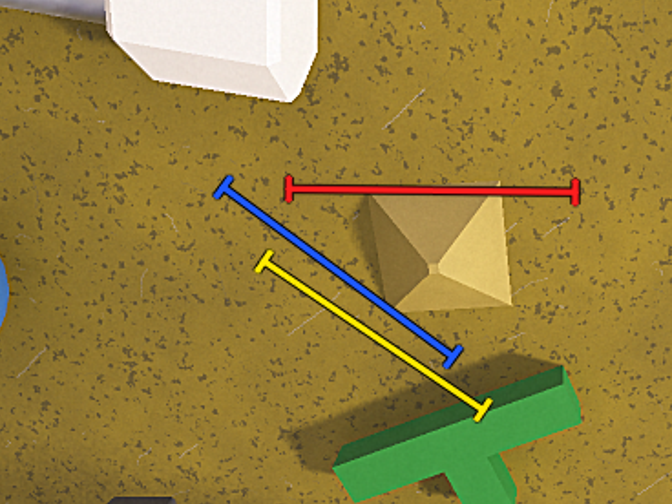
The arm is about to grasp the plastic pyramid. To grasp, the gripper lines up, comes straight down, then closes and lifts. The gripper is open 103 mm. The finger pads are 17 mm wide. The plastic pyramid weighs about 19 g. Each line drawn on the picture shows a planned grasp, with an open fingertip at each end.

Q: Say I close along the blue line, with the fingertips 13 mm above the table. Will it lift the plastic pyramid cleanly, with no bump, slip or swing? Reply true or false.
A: false
